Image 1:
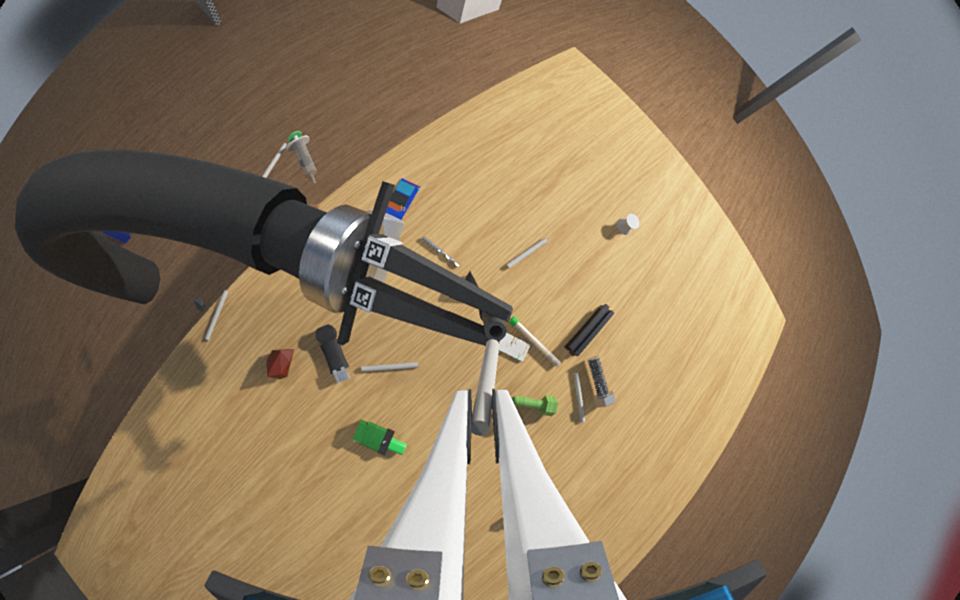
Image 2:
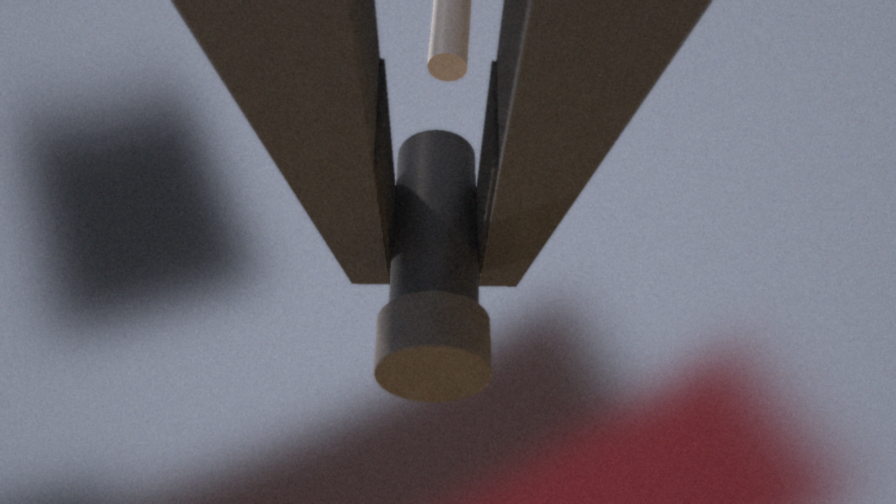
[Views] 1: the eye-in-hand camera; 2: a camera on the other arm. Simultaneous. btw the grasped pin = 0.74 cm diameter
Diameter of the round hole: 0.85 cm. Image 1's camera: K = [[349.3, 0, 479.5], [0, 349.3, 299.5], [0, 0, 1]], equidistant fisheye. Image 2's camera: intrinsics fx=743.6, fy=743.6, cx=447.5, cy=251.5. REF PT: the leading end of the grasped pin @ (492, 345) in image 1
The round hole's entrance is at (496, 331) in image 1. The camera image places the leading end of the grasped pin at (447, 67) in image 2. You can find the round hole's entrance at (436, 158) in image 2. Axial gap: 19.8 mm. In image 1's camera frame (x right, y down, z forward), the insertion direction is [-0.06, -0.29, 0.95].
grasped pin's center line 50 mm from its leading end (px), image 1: (485, 392)
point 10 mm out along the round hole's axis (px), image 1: (497, 338)
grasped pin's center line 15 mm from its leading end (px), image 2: (452, 9)
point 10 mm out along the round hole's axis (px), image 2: (437, 119)
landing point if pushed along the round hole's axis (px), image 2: (446, 142)
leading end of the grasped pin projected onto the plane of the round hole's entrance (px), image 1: (489, 332)
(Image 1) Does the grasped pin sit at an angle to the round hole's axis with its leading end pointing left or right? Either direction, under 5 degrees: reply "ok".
right
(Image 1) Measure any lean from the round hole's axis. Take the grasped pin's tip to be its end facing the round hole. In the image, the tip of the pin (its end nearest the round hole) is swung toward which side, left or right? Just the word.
right
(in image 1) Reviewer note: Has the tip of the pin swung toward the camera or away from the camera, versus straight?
The tip has swung 2° away from the camera.
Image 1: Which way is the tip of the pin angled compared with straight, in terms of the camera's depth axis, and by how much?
Away from the camera, 2°
